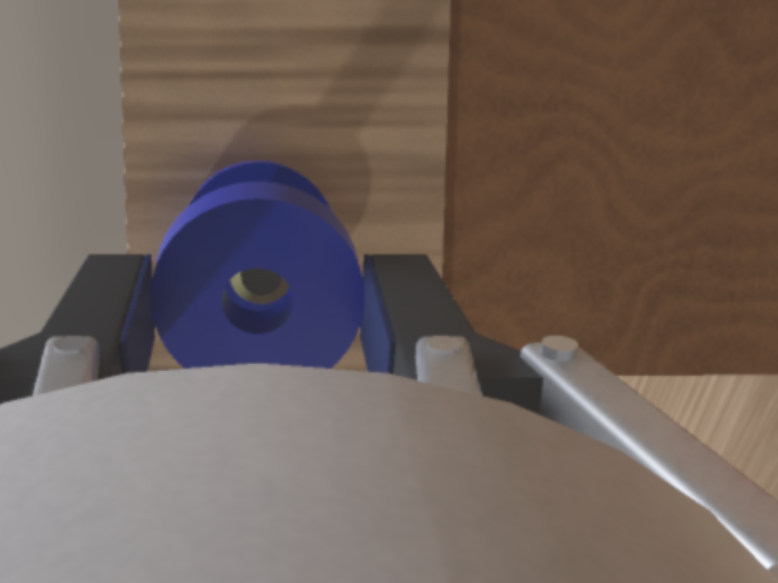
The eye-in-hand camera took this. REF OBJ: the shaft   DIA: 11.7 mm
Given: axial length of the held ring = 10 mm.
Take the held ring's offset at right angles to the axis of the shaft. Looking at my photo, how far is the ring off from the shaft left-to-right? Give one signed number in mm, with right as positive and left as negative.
-0.8 mm
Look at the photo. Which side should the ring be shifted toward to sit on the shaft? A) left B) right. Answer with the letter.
B
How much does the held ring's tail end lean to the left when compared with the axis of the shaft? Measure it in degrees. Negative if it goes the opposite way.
0
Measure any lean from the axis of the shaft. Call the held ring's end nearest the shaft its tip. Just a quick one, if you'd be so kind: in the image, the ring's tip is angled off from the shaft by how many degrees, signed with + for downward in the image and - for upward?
-13°
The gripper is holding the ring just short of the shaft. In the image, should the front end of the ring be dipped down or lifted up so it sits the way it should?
down
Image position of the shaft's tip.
(261, 275)
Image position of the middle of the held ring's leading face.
(257, 279)
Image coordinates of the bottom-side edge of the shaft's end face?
(261, 295)
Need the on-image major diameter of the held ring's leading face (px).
203
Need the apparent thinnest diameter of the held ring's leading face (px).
187
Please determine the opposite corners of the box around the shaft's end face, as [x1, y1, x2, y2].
[240, 254, 282, 295]
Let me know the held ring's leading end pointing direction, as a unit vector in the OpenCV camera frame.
[0.00, -0.41, 0.91]
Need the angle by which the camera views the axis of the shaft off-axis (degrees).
10
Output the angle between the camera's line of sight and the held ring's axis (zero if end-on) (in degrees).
22
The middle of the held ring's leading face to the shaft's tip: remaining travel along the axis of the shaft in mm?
Unclear from nearly end-on: about 0 to 19 mm. A side view would settle it.
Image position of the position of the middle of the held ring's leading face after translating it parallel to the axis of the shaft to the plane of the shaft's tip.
(257, 274)
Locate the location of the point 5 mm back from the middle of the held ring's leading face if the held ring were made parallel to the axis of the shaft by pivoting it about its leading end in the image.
(257, 284)
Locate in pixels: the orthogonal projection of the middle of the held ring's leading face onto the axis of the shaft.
(261, 280)
